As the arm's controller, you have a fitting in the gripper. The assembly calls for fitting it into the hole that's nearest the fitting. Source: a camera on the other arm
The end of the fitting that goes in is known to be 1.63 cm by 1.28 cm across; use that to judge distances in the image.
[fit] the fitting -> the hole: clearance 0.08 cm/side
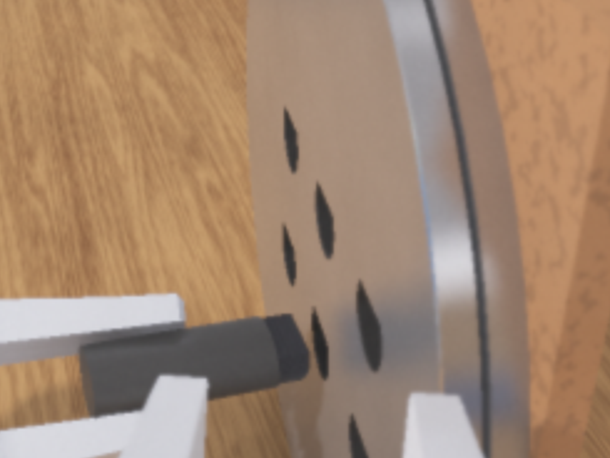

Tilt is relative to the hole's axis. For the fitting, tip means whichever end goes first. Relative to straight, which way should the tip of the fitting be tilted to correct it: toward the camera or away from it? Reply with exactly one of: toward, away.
toward

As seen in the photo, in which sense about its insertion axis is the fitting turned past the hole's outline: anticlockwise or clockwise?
clockwise

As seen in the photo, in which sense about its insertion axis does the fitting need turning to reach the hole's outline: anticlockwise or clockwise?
anticlockwise

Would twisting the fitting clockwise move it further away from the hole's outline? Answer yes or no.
Yes

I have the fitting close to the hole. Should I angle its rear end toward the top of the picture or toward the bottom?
Top
